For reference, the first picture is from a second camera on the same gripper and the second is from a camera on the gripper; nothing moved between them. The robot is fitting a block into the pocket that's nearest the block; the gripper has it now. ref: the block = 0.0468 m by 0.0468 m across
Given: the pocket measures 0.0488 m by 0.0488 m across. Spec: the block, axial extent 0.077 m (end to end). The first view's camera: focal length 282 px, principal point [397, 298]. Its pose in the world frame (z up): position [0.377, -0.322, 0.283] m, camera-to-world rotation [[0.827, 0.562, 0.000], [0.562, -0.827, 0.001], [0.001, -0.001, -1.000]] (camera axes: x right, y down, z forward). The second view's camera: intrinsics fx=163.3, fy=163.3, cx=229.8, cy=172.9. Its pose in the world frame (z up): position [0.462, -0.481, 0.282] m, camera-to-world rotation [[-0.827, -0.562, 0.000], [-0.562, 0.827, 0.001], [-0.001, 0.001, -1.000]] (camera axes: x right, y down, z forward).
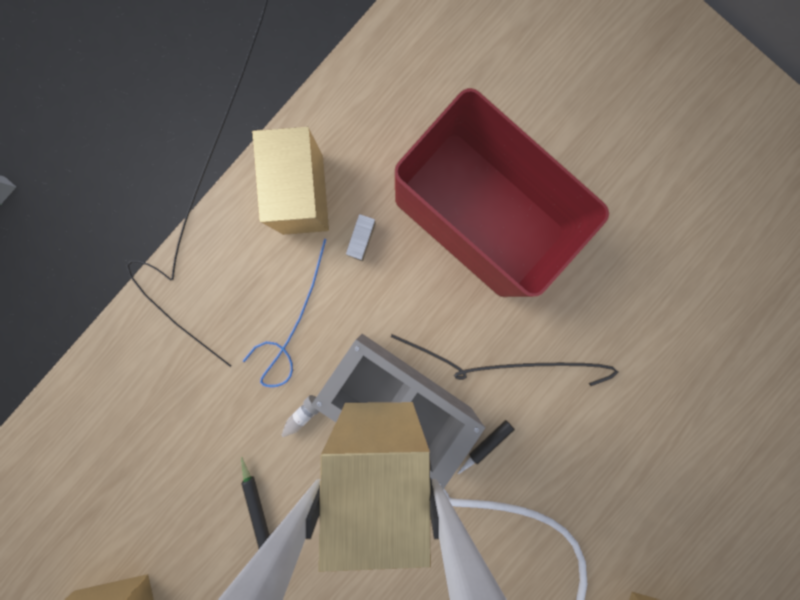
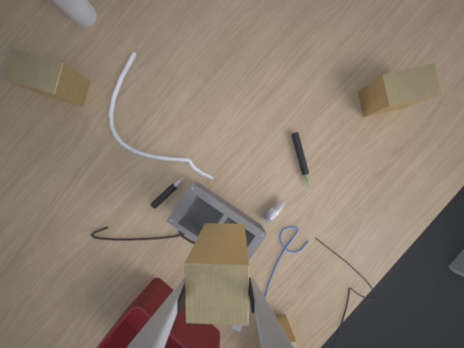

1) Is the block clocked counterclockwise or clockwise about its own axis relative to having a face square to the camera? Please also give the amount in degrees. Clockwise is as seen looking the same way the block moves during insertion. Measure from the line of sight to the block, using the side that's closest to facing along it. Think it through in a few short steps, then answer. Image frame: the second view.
Across its tip, its midline runs from [205, 242] to [244, 242]
Square to the camera, that would run from [206, 239] to [243, 245]
So it's rolled about 9° counterclockwise
Answer: counterclockwise, 9 deg
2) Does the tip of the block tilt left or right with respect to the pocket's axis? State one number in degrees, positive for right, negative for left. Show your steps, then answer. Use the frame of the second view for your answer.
Tip at [224, 242]
50 mm back along its center line: [220, 270]
If it were straight, that would be at [222, 266]
The difference has a component of 2.4 px left
At about 1.12 px/mm, that's 2.4 / 1.12 = 2.1 mm
Its rear end leans asin(2.1 / 50) = 2° that way, so its tip points right
Answer: 2
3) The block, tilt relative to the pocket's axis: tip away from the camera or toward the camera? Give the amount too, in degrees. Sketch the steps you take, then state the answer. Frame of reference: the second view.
If it were straight, the block would be seen about 23° from end-on
It's seen about 28° from end-on
Its rear end leans 28 - 23 = 5° away from the camera, so its tip points toward the camera
Answer: toward, 5 deg
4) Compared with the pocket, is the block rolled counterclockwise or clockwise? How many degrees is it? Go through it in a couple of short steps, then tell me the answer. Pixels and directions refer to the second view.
Across its tip, its midline runs from [205, 242] to [244, 242]
Matched to the pocket, that would run from [208, 231] to [240, 253]
So it's rolled about 34° counterclockwise
Answer: counterclockwise, 34 deg
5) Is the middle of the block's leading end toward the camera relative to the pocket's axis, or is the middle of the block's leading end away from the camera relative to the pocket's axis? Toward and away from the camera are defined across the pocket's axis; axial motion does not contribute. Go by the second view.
toward
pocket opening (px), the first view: [370, 395]
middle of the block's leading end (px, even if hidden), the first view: [378, 436]
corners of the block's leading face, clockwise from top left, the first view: [346, 403], [411, 402], [412, 470], [345, 472]
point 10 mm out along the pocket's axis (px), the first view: [369, 399]
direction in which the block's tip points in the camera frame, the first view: [-0.04, 0.08, 1.00]
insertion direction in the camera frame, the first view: [0.00, 0.00, 1.00]
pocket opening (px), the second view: [232, 240]
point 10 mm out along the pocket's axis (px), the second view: [232, 243]
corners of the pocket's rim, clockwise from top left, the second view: [227, 216], [255, 235], [236, 263], [209, 244]
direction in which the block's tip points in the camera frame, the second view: [0.04, -0.08, 1.00]
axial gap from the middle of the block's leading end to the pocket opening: 42.1 mm
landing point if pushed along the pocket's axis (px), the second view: [225, 230]
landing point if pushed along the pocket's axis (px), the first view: [382, 412]
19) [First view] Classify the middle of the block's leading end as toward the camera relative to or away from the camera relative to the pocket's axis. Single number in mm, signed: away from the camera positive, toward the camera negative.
12.5
